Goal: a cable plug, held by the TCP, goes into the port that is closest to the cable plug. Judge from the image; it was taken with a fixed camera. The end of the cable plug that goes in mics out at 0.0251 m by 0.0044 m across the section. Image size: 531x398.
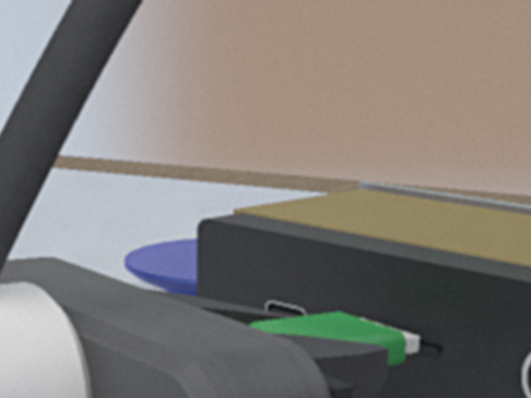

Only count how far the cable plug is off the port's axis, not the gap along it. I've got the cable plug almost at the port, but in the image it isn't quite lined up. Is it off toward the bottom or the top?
top

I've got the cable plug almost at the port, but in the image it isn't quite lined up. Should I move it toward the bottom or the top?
bottom

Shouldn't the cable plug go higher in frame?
No

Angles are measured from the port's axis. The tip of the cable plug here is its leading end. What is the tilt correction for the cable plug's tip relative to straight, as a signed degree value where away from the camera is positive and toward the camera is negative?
+6°

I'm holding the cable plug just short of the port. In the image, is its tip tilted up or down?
Down

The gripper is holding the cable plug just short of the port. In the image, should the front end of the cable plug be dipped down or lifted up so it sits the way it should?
up

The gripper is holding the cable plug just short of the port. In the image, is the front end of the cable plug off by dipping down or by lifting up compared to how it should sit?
down

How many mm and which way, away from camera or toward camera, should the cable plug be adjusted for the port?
2.7 mm toward the camera.

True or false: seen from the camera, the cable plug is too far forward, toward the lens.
False
